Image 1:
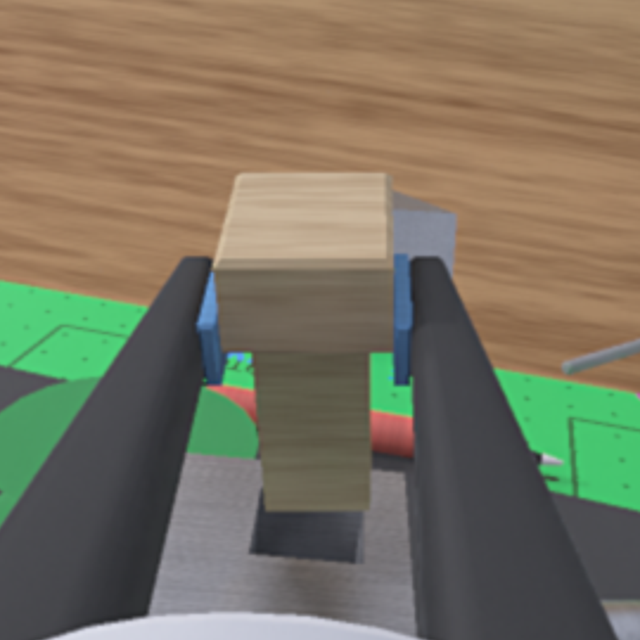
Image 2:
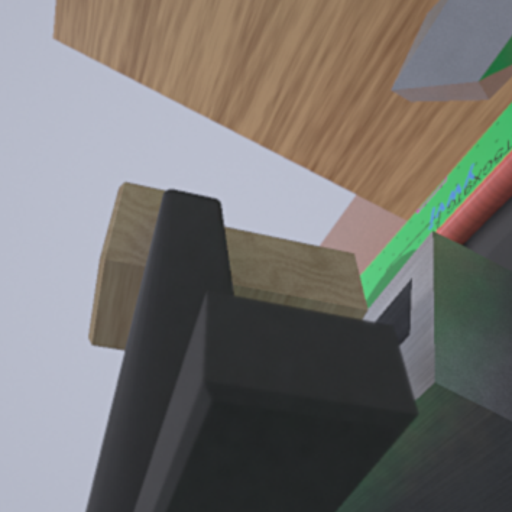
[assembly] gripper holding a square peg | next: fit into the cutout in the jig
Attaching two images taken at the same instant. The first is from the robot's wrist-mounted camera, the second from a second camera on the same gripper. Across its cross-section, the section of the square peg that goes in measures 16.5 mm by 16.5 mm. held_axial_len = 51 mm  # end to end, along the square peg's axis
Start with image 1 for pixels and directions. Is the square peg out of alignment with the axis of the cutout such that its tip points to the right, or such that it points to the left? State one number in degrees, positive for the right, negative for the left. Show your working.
Tip at (320, 469)
50 mm back along its center line: (309, 217)
If it were straight, that would be at (352, 179)
The difference has a component of 37.7 px to the left
At about 6.89 px/mm, that's 37.7 / 6.89 = 5.5 mm
Its rear end leans asin(5.5 / 50) = 6° that way, so its tip points to the right
=> +6
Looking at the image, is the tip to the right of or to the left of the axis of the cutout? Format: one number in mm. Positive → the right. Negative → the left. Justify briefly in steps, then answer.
Tip at (320, 469), cutout at (309, 523)
Gap along the axis ≈ 10.5 mm
Pushed straight in, it lands at (314, 525)
Its miss has a component of 5.3 px to the right
Scale that way ≈ 5.95 px/mm
Offset = 5.3 / 5.95 = 0.9 mm
=> +0.9
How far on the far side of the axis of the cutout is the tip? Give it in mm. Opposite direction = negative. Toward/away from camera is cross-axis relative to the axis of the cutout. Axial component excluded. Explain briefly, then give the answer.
Image 1: tip at (320, 469), cutout at (309, 523)
Image 2: tip at (345, 307), cutout at (387, 331)
Let g be the gap along the axis, d the offset away from image 1's camera, and s the offset to the right in image 1
s ≈ 0.9 mm
In image 1 it looks 8.5 mm out along the axis: 0.82 g + 0.58 d = 8.5
In image 2 it looks -0.6 mm across the axis (down is positive): -0.64 d - 0.77 s = -0.6
Solving: g = 10.5 mm, d = -0.1 mm
=> -0.1
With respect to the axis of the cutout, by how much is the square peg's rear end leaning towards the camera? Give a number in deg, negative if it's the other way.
+17
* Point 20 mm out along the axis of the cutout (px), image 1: (321, 416)
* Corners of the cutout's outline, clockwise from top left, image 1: (260, 487), (363, 496), (363, 564), (248, 554)
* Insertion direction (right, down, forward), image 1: [-0.11, 0.96, 0.24]
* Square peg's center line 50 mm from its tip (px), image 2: (107, 262)
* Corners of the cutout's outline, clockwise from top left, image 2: (412, 277), (410, 334), (361, 387), (368, 328)
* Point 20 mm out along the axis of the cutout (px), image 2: (303, 289)
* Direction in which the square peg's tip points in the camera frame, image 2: [0.96, 0.19, 0.18]
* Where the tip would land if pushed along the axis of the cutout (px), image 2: (389, 329)
